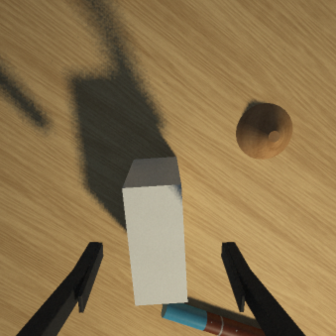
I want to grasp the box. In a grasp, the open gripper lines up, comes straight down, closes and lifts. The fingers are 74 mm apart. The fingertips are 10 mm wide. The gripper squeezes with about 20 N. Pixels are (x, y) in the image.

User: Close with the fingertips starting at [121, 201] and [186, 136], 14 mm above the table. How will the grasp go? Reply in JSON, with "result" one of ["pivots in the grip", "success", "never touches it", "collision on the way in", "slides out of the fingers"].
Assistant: {"result": "slides out of the fingers"}
